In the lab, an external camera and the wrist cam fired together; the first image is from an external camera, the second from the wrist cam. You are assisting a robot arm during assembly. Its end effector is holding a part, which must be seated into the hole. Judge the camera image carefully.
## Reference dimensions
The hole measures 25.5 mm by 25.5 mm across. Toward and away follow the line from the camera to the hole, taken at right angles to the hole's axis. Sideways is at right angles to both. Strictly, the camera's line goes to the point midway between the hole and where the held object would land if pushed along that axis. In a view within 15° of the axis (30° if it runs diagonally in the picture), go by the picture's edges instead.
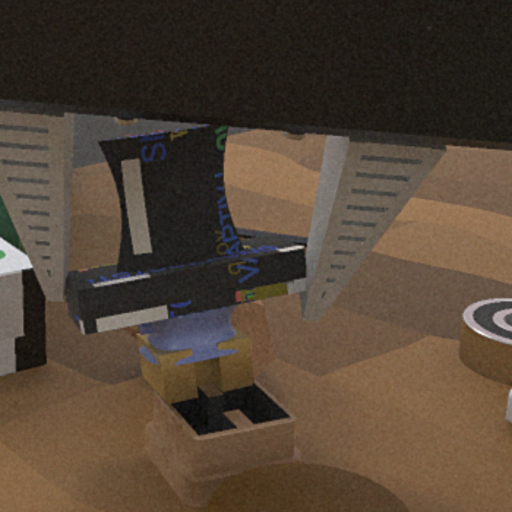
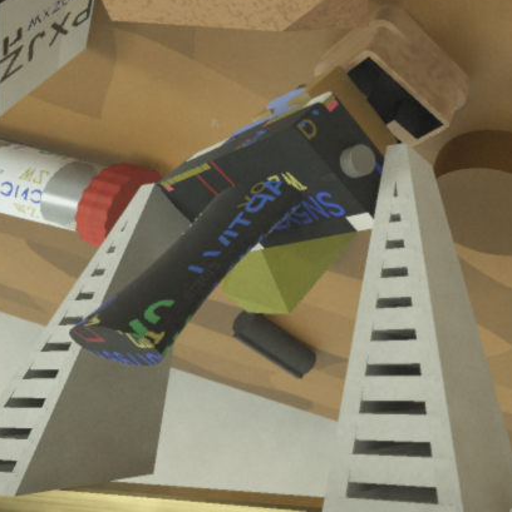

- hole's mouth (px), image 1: (223, 403)
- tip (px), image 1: (197, 382)
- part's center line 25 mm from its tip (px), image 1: (185, 288)
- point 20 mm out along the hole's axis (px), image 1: (226, 331)
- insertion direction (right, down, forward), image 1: [-0.02, 0.95, 0.32]
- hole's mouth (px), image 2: (376, 112)
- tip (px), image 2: (341, 115)
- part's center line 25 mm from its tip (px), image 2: (276, 180)
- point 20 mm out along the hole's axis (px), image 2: (347, 170)
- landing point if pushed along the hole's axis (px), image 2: (347, 105)
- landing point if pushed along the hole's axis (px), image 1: (196, 396)
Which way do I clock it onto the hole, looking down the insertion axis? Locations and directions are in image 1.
Counterclockwise
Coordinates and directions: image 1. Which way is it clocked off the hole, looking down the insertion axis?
Clockwise
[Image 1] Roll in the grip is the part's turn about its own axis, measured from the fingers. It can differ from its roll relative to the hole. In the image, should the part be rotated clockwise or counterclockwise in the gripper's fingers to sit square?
clockwise
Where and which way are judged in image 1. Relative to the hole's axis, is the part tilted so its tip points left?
no
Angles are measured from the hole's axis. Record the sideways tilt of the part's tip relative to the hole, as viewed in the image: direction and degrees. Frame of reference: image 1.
Right, 8.9°
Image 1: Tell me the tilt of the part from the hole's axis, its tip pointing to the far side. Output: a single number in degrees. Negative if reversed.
-7.8
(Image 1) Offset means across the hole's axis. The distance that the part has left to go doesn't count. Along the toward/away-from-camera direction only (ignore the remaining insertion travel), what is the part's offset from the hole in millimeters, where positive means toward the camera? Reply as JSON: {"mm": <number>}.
{"mm": -3}
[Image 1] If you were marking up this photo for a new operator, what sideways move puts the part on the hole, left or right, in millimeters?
Right, 7 mm
